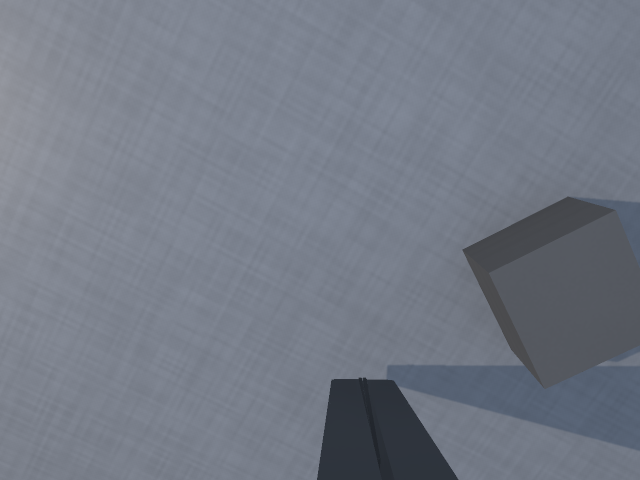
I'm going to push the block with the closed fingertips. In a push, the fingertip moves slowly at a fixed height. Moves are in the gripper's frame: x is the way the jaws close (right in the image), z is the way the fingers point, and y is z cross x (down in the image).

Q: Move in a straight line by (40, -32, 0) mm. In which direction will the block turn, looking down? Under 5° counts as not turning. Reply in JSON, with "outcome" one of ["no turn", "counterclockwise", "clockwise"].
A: {"outcome": "clockwise"}

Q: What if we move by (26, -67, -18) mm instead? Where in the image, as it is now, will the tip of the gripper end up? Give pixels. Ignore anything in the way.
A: (546, 69)

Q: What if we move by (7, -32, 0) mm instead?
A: (399, 248)

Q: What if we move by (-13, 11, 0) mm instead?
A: (305, 430)

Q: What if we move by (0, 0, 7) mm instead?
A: (359, 371)

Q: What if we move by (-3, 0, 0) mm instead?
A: (348, 386)
